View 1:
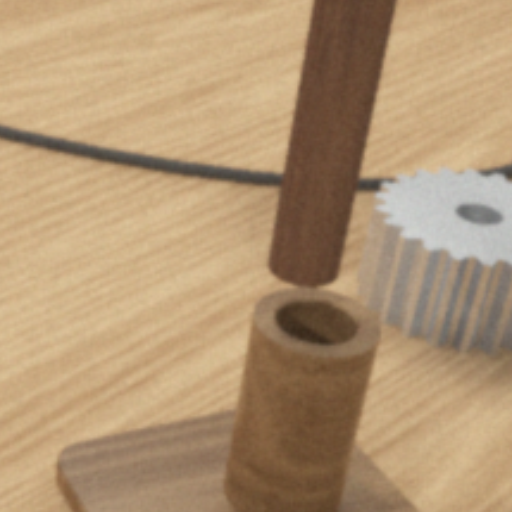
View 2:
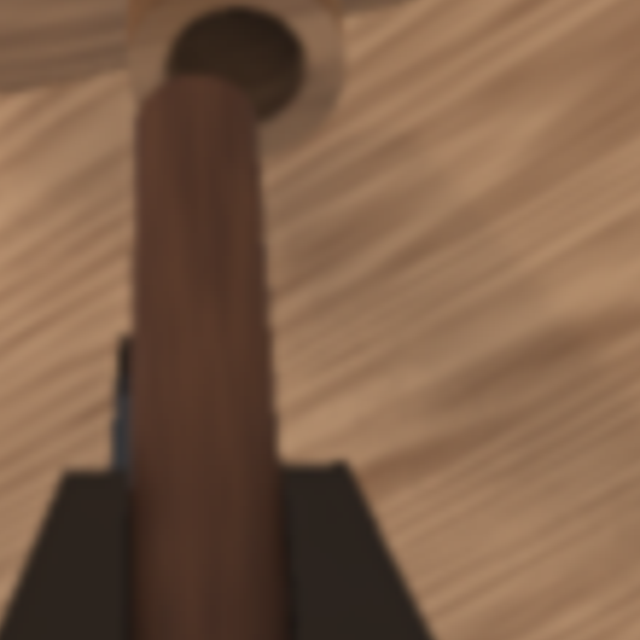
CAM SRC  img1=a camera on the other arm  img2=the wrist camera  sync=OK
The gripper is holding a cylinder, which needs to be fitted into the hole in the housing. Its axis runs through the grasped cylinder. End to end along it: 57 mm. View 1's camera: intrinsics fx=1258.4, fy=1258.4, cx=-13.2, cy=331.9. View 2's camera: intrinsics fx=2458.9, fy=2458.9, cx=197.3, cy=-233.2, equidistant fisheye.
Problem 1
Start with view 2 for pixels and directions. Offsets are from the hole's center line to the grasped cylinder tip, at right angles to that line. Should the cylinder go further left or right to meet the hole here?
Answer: right
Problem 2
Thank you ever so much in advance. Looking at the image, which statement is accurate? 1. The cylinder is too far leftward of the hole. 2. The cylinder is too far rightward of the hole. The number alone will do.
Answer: 1
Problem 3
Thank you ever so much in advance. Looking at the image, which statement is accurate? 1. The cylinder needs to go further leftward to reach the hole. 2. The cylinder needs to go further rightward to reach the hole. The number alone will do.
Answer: 2
